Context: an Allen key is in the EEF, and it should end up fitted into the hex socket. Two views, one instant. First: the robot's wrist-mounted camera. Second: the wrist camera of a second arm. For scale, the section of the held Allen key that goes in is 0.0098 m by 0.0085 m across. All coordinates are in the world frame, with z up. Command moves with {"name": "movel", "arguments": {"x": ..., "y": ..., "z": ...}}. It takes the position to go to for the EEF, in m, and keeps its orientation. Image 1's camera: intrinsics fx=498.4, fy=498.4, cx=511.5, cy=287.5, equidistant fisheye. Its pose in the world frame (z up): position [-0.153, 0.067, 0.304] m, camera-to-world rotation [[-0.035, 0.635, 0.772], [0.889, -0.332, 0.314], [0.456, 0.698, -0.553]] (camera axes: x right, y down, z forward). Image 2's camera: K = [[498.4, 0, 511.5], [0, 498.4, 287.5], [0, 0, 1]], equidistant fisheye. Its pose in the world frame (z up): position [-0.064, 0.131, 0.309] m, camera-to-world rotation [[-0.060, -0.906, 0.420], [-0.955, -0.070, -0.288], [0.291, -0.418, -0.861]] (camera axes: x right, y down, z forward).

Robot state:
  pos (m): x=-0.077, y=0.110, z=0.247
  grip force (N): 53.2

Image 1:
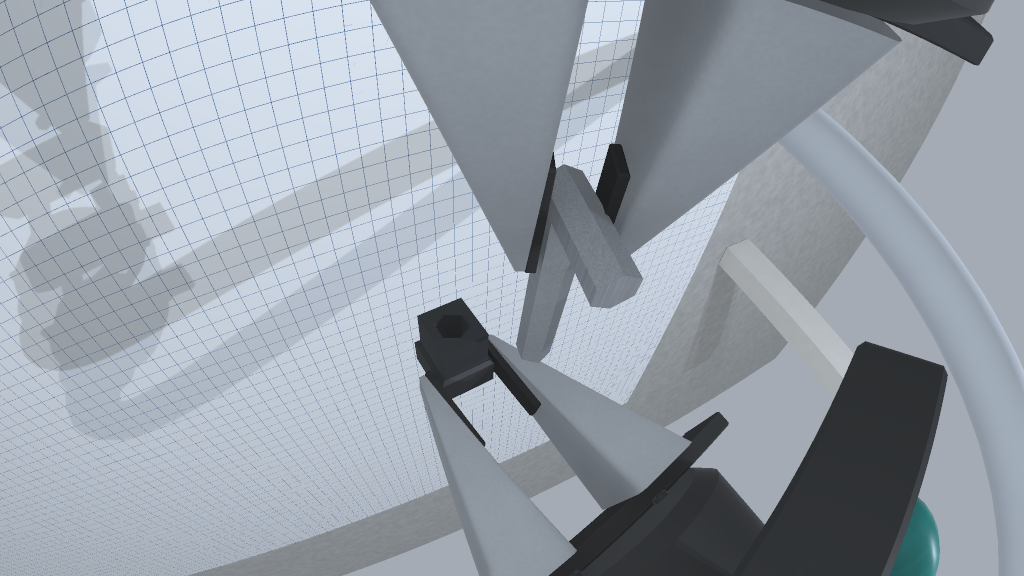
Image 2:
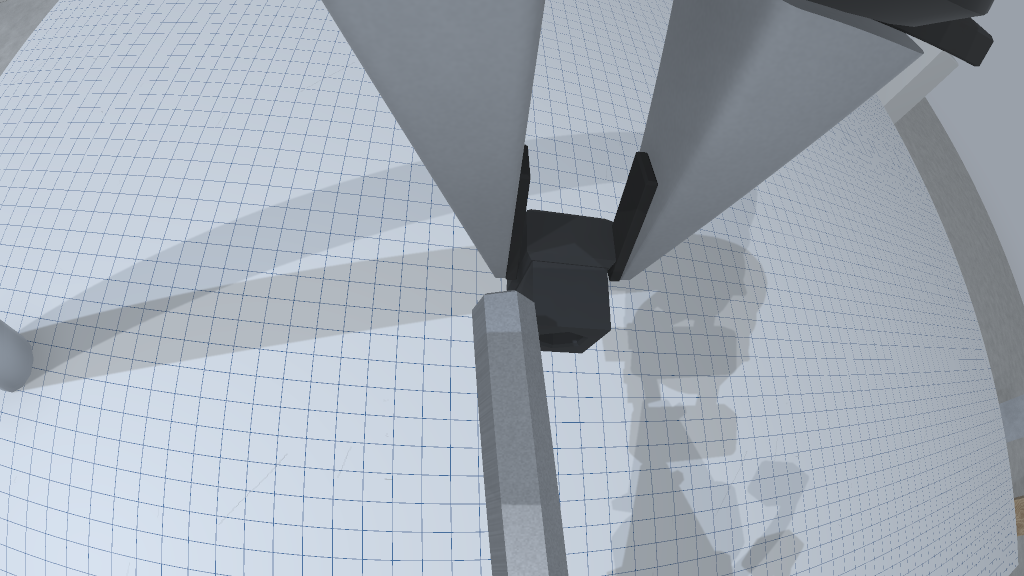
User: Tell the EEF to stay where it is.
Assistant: {"name": "movel", "arguments": {"x": -0.077, "y": 0.110, "z": 0.247}}
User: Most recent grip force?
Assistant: 53.2 N
